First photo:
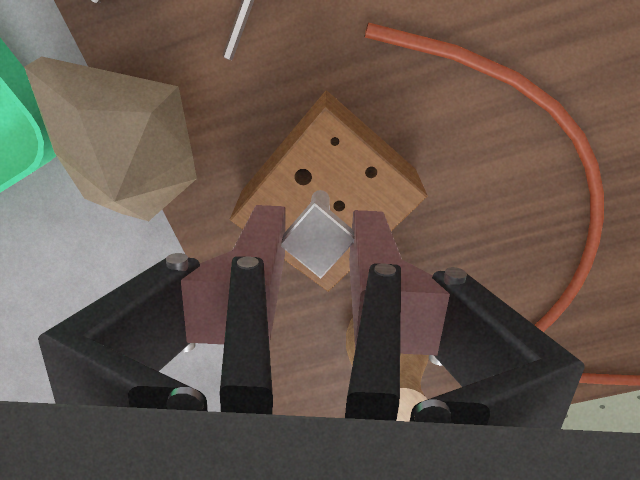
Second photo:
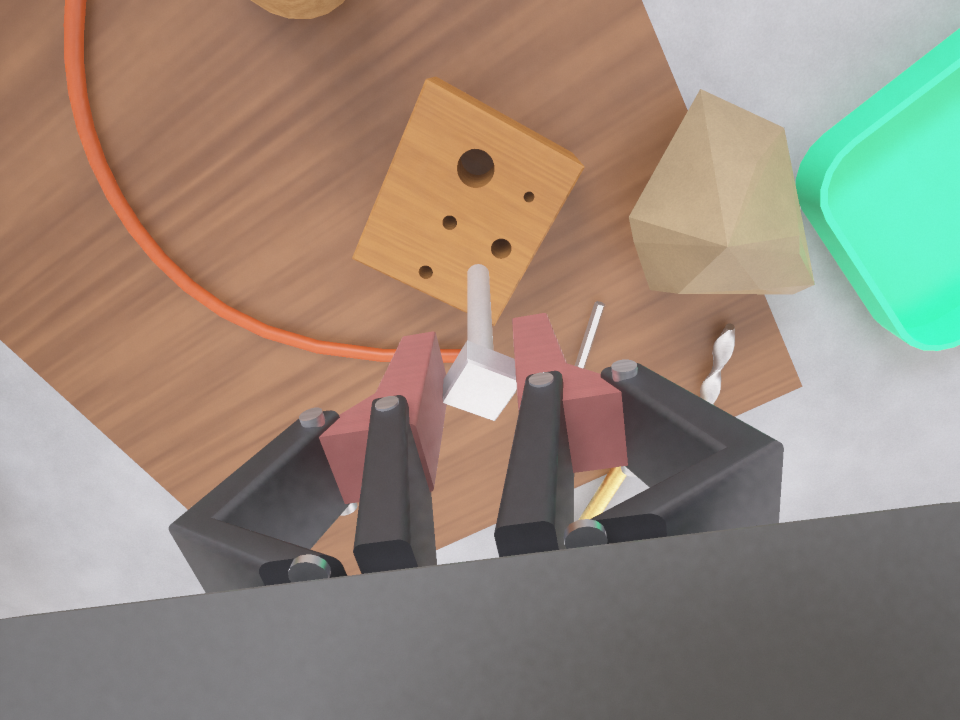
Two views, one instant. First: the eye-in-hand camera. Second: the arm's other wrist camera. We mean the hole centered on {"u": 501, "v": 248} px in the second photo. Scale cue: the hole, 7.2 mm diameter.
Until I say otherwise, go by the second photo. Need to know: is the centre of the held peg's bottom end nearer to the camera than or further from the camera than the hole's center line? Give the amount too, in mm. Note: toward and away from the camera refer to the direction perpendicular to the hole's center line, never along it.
further, 1.6 mm

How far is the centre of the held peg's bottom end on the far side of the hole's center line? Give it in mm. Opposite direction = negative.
1.6

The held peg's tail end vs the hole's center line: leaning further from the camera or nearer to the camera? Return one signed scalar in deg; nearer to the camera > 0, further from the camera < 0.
-11

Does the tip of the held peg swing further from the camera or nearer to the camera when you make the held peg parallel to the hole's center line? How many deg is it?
further, 11°

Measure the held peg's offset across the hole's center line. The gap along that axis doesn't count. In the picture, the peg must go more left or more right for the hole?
More right

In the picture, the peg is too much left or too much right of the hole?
Too much left

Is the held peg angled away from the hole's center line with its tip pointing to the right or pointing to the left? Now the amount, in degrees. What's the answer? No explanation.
left, 2°
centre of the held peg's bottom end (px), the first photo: (320, 199)
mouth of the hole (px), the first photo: (303, 177)
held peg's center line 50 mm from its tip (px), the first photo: (318, 236)
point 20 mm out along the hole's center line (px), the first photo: (300, 195)
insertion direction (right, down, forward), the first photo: [0.02, -0.46, 0.89]
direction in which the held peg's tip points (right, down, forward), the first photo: [0.01, -0.28, 0.96]
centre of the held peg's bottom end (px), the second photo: (478, 273)
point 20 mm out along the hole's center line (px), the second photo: (501, 267)
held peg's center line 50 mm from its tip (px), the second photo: (481, 377)
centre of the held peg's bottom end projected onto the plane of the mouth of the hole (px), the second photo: (479, 252)
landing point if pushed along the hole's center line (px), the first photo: (321, 177)
